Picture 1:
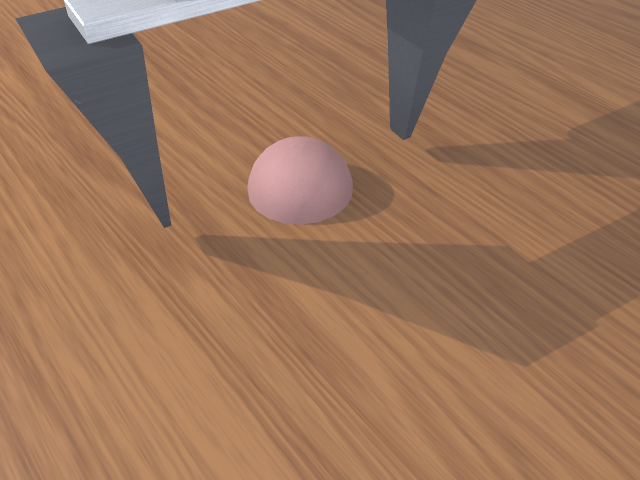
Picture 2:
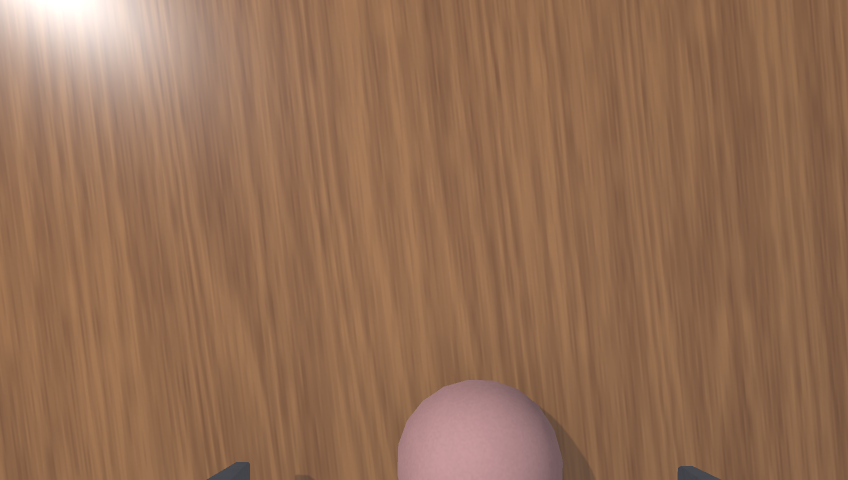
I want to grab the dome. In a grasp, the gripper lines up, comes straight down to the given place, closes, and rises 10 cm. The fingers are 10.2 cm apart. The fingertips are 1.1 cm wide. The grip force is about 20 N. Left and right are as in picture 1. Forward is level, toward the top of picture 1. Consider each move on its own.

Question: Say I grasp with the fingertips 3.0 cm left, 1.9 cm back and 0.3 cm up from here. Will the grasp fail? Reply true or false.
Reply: true

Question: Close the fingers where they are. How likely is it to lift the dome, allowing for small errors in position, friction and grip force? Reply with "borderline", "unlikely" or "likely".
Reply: borderline

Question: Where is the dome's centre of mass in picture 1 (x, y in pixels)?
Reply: (299, 173)
